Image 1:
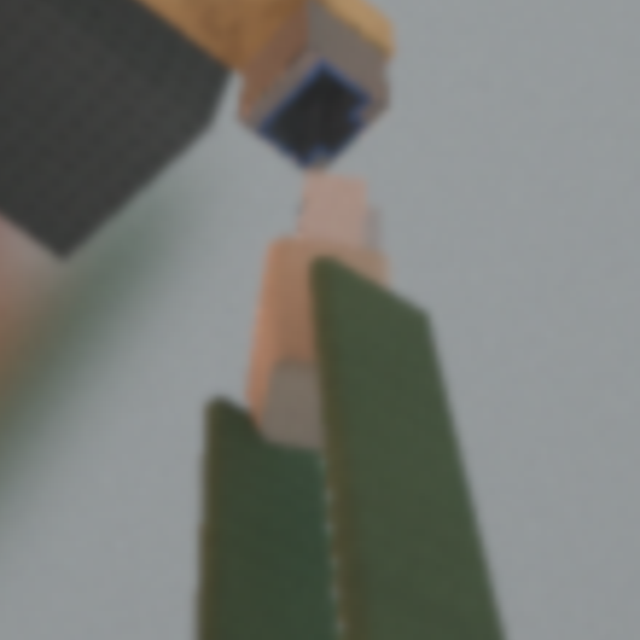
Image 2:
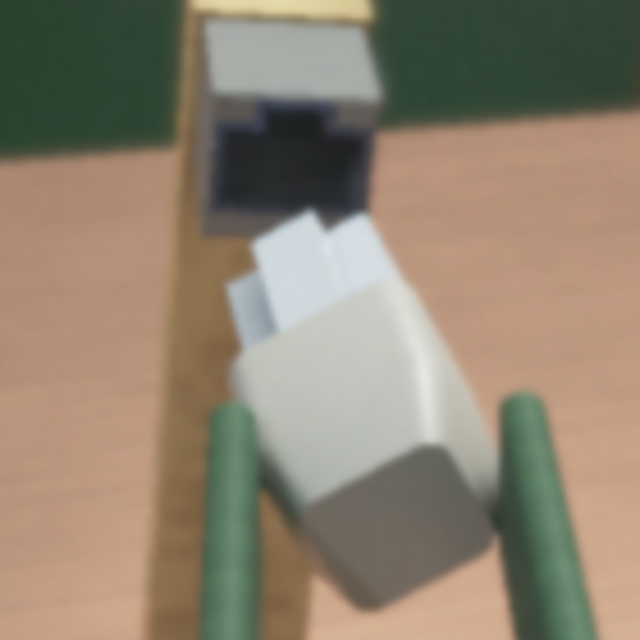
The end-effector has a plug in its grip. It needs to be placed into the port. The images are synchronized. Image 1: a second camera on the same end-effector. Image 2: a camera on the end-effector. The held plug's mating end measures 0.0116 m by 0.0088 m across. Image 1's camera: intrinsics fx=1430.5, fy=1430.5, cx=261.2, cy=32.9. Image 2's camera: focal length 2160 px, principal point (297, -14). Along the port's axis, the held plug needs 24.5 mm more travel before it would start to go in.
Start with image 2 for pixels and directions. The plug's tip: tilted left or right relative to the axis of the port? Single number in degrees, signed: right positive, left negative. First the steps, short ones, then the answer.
Tip at (314, 281)
30 mm back along its center line: (392, 508)
If it were straight, that would be at (357, 509)
The difference has a component of 34.8 px right
At about 16.04 px/mm, that's 34.8 / 16.04 = 2.2 mm
Its tail end leans asin(2.2 / 30) = 4° that way, so its tip points left
=> -4
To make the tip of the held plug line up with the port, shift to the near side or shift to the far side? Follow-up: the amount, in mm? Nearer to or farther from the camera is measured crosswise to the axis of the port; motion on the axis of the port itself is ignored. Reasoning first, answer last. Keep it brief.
Image 2: tip at (314, 281), port at (291, 170)
Image 1: tip at (329, 217), port at (313, 114)
Let g be the gap along the axis, d the offset away from image 2's camera, and s the offset to the right in image 2
s ≈ 0.2 mm
In image 2 it looks 8.6 mm out along the axis: 0.43 g + 0.9 d = 8.6
In image 1 it looks 11.6 mm out along the axis: 0.43 g - 0.39 d + 0.81 s = 11.6
Solving: g = 24.6 mm, d = -2.2 mm
=> Far side, 2.2 mm
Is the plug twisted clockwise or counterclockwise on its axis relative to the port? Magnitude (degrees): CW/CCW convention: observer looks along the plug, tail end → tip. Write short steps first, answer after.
Across its tip, its midline runs from (247, 318) to (382, 245)
Matched to the port, that would run from (238, 281) to (390, 282)
So it's rolled about 32° counterclockwise
=> Counterclockwise, 32°
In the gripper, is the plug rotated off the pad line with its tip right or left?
Left
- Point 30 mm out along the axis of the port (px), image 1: (312, 232)
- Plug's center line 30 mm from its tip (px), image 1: (316, 390)
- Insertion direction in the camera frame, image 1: [0.04, -0.38, 0.93]
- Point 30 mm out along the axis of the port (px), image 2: (323, 344)
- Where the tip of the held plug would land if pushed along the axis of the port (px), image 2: (289, 146)
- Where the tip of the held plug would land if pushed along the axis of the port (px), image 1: (327, 122)
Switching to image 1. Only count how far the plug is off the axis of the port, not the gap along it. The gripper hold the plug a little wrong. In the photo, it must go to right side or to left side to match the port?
Left side
